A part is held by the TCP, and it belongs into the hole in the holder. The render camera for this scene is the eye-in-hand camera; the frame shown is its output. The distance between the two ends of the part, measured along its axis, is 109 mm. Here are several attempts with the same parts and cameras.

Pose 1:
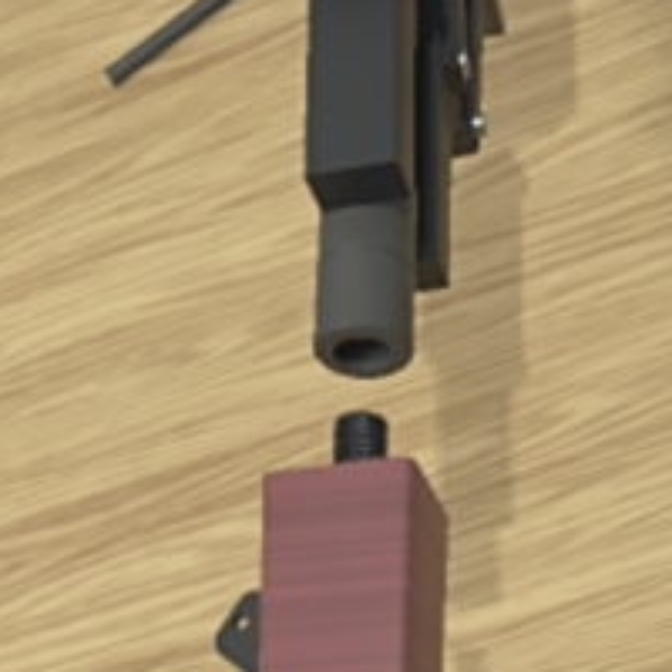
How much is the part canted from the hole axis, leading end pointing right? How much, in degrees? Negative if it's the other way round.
0
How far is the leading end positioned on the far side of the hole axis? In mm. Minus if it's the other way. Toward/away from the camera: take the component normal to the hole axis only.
0.0
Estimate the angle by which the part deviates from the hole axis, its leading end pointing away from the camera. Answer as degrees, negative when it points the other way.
0

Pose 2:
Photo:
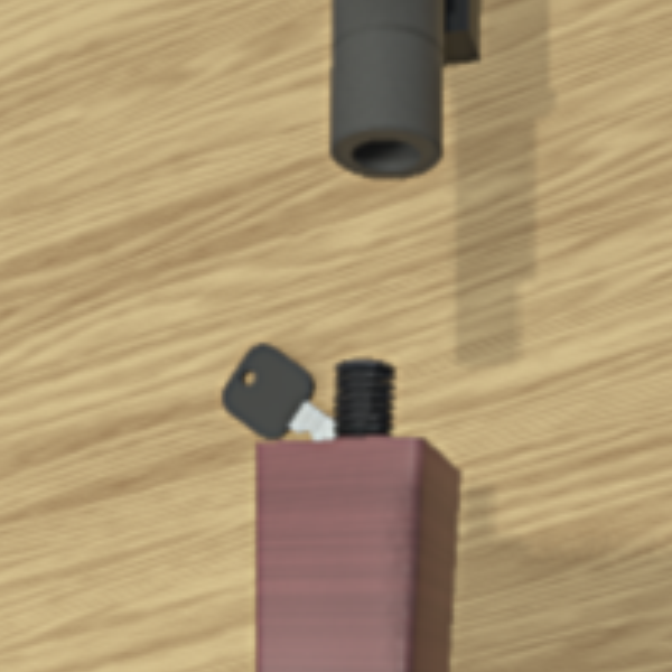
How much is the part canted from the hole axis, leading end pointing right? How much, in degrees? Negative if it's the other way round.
1
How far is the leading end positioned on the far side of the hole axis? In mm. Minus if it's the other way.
0.5
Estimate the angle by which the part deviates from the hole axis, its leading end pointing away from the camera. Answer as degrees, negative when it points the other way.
-1

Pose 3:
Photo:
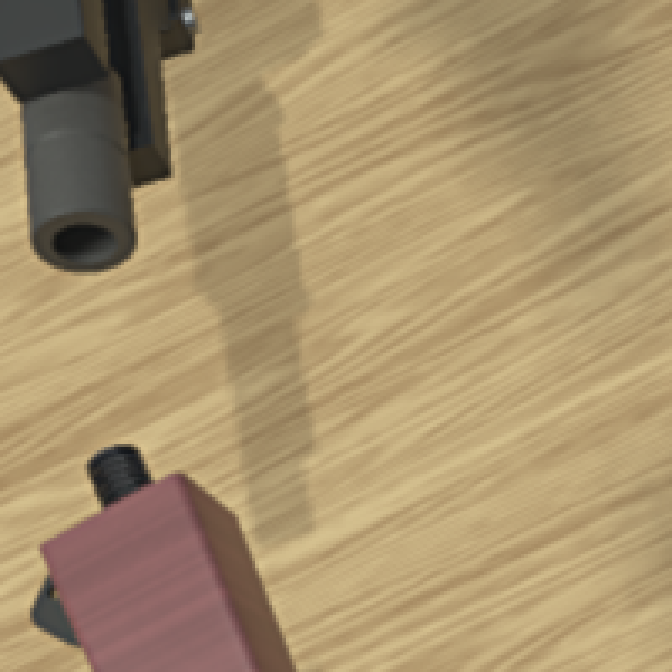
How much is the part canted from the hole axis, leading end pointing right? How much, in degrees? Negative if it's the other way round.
-15
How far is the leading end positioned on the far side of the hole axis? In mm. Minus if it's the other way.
6.7

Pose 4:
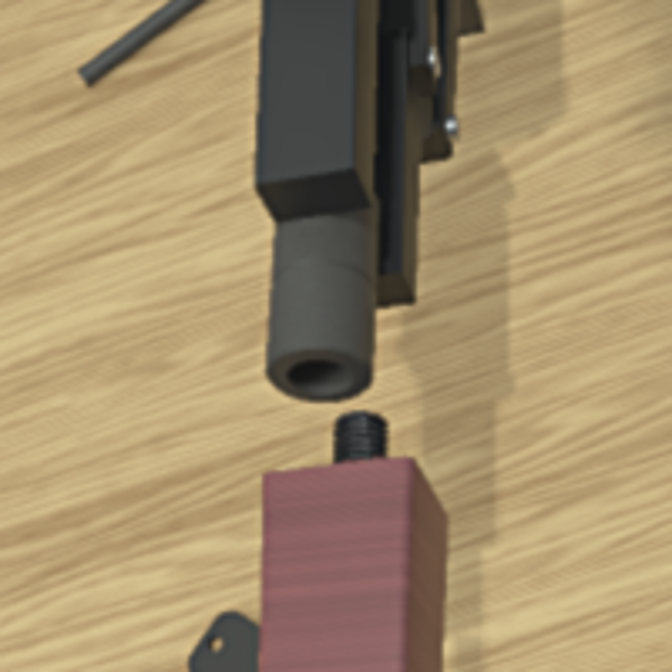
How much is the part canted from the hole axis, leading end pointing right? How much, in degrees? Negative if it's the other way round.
0
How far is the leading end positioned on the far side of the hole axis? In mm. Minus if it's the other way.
10.0
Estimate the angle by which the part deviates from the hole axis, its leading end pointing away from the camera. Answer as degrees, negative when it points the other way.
0

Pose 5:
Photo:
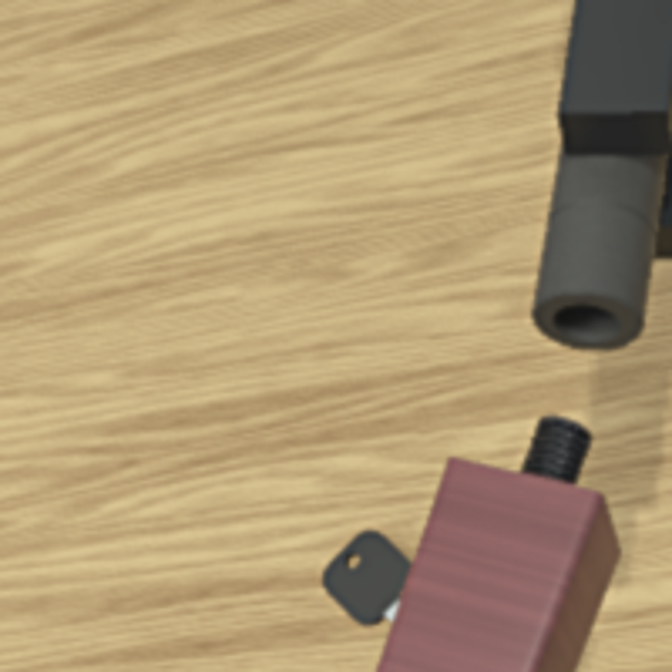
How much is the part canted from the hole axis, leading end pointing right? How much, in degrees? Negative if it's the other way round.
10
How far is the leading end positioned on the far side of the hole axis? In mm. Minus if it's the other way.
9.9
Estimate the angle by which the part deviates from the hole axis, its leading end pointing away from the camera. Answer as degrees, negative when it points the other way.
-3

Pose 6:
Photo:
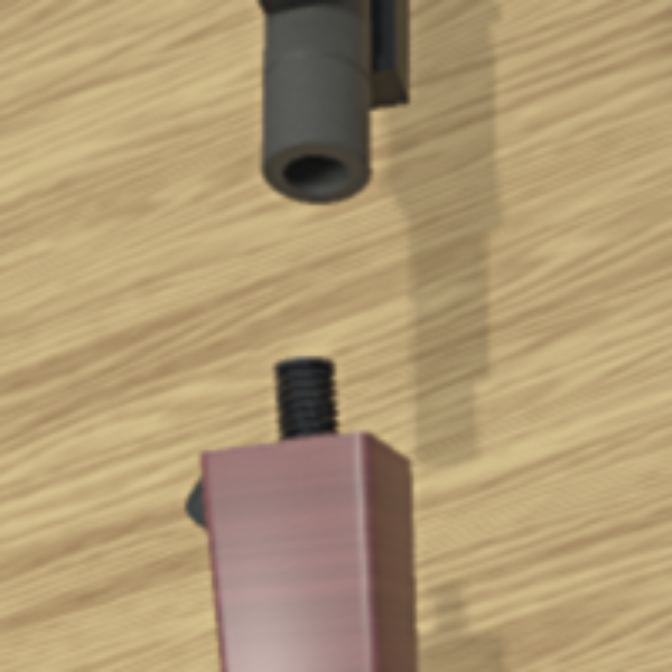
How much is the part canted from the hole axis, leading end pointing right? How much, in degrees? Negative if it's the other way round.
-4
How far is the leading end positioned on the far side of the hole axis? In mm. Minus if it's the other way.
-2.4
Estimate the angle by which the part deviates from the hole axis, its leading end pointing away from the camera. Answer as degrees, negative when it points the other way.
-10

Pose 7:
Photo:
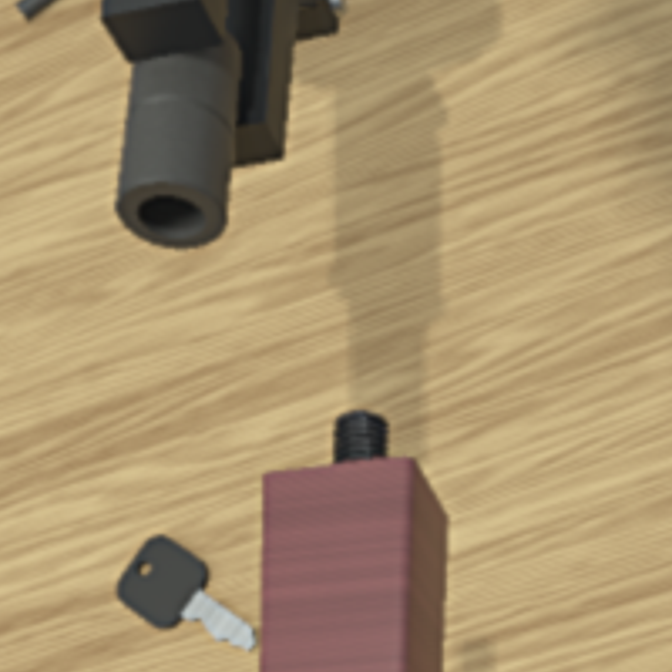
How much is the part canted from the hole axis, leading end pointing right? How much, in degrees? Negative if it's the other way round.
0
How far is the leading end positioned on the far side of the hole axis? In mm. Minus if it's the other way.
15.7
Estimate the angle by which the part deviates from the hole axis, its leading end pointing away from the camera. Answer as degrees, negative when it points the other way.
0

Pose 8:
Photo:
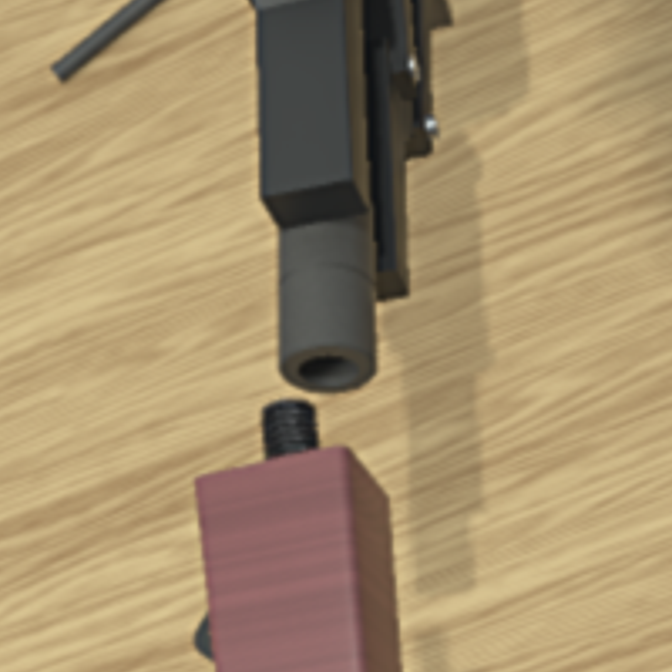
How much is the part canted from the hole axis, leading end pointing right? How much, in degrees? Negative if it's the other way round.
-4
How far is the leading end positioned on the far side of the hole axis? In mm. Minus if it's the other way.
-7.4
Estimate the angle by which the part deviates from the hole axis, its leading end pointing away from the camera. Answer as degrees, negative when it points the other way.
-2
